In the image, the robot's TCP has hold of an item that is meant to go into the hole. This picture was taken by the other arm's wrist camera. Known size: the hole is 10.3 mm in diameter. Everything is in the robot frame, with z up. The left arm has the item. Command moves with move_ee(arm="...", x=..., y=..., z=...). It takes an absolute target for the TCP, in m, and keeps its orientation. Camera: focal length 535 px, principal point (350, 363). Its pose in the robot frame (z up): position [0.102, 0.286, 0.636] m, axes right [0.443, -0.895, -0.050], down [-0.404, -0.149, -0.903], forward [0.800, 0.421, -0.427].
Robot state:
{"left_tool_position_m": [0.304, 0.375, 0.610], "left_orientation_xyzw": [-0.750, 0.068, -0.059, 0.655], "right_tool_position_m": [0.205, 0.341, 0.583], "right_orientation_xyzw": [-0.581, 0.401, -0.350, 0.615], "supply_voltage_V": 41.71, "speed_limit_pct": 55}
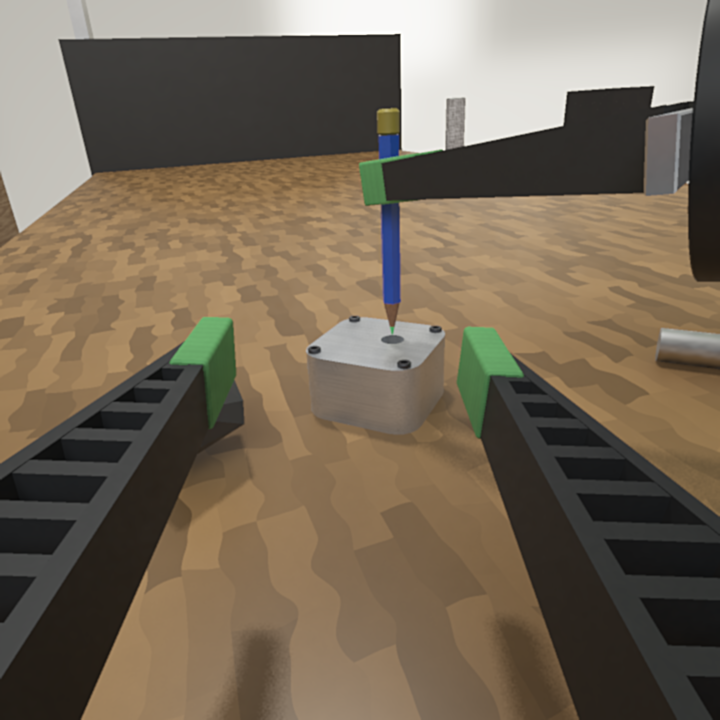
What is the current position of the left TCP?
[0.304, 0.375, 0.610]
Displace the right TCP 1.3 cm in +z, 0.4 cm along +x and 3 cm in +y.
move_ee(arm="right", x=0.209, y=0.371, z=0.596)
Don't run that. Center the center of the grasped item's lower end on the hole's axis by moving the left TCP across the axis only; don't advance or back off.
move_ee(arm="left", x=0.303, y=0.375, z=0.610)
